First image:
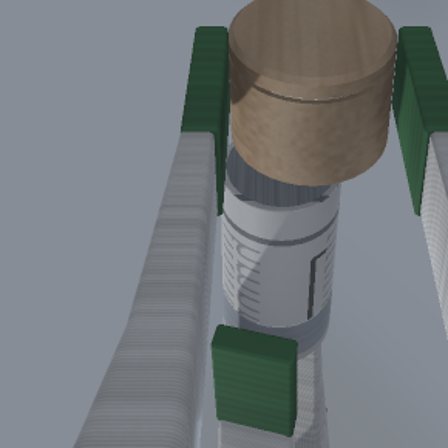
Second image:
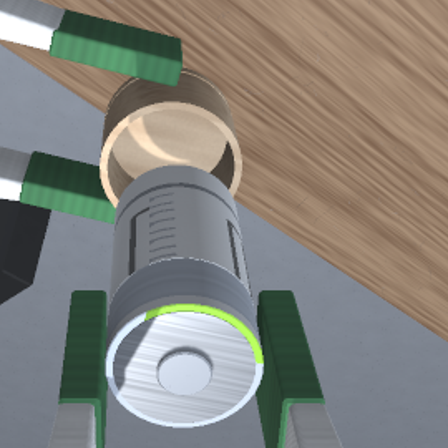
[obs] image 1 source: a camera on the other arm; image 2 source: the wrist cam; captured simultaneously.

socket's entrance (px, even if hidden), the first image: [309, 128]
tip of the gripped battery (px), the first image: [281, 164]
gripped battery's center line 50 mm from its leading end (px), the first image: [276, 315]
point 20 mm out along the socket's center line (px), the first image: [306, 199]
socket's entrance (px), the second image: [170, 169]
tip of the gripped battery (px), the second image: [175, 218]
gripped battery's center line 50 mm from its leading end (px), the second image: [184, 370]
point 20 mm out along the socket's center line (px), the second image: [173, 211]
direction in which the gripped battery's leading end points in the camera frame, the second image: [0.01, -0.51, 0.86]
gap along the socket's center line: 12.1 mm
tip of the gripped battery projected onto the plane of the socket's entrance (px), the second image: [174, 192]
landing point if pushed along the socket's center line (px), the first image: [281, 121]

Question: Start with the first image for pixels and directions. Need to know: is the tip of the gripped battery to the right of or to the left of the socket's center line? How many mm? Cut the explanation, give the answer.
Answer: left, 5.6 mm

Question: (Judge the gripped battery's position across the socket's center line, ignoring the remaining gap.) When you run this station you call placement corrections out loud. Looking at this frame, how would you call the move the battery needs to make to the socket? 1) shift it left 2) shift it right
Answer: 2

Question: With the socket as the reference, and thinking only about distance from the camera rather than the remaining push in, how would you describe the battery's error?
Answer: Further from the camera than the target

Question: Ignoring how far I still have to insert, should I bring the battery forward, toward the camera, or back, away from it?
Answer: I should bring it forward.

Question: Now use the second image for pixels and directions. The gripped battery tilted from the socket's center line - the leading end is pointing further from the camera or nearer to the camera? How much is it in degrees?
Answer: nearer, 1°
